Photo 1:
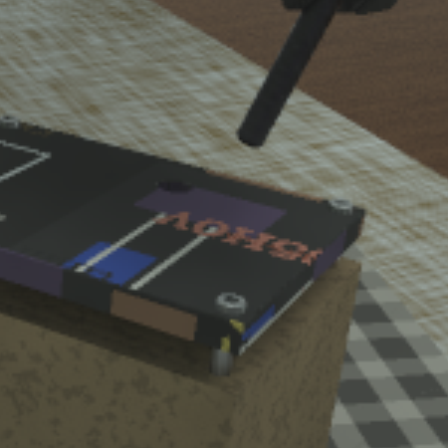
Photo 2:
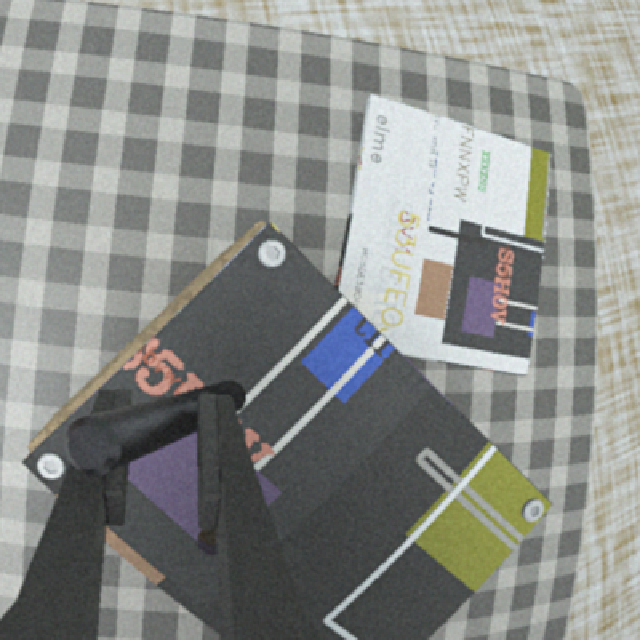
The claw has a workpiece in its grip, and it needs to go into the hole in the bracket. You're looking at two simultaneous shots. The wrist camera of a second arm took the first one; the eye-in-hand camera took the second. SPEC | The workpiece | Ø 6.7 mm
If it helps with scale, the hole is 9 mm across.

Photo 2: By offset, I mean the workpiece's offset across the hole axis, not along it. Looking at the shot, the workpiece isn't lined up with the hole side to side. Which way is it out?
Right
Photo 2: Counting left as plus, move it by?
12 mm
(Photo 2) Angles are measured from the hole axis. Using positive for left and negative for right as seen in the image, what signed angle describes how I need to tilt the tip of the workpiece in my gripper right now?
17.7°
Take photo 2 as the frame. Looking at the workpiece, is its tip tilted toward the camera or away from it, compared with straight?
away
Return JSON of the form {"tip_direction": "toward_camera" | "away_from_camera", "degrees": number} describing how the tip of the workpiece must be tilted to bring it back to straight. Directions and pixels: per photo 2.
{"tip_direction": "toward_camera", "degrees": 9.2}
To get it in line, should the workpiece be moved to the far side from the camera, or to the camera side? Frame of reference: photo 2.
To the far side from the camera, 40 mm.
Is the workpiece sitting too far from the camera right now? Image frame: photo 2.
No
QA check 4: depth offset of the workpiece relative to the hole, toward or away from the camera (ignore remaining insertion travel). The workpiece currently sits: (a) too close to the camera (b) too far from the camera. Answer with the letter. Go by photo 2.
a
